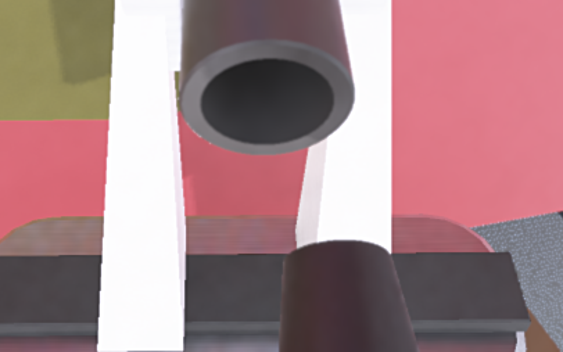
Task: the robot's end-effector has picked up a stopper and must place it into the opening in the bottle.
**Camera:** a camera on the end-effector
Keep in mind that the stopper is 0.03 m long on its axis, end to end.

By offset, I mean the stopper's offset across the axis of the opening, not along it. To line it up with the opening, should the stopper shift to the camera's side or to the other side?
the camera's side

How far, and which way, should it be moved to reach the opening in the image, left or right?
6 mm left

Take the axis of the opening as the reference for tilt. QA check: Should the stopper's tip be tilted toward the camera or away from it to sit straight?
The tip should be tilted 7° away from the camera.

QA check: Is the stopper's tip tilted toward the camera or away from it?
The tip is tilted 7° toward the camera.

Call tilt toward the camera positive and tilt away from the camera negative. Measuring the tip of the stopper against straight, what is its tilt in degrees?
+7°
